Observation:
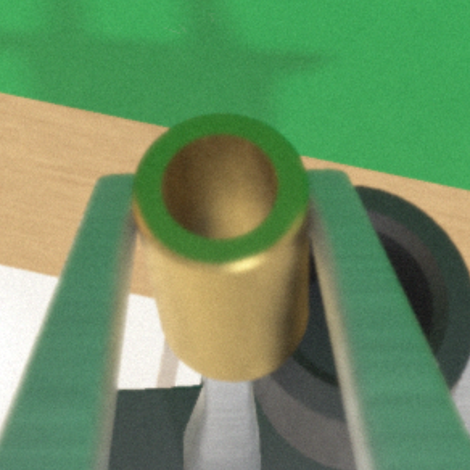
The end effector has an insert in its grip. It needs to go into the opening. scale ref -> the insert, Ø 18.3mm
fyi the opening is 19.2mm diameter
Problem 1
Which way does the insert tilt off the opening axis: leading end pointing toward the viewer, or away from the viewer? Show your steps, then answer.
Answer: If it were straight, the insert would be seen about 19° from end-on
It's seen about 25° from end-on
Its tail end leans 25 - 19 = 6° away from the viewer, so its leading end points toward the viewer
Answer: Toward
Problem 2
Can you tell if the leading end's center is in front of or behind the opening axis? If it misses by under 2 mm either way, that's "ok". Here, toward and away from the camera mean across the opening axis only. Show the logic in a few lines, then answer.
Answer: Leading end at [232, 302], opening at [356, 294]
Gap along the axis ≈ 3.9 mm
Pushed straight in, it lands at [234, 314]
Its miss has a component of 25.4 px toward the viewer
Scale that way ≈ 8.23 px/mm
Offset = 25.4 / 8.23 = 3.1 mm
Answer: In front
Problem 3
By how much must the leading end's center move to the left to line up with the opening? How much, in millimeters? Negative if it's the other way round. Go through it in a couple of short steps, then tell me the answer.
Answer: Leading end at [232, 302], opening at [356, 294]
Gap along the axis ≈ 3.9 mm
Pushed straight in, it lands at [234, 314]
Its miss has a component of 122.4 px to the left
Scale that way ≈ 8.03 px/mm
Offset = 122.4 / 8.03 = 15.2 mm
Answer: -15.2
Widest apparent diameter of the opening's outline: 163 px
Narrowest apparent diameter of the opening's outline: 147 px
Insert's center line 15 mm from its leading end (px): [225, 241]
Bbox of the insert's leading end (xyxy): [158, 233, 308, 381]
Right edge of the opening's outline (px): [434, 297]
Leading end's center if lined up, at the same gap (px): [358, 282]
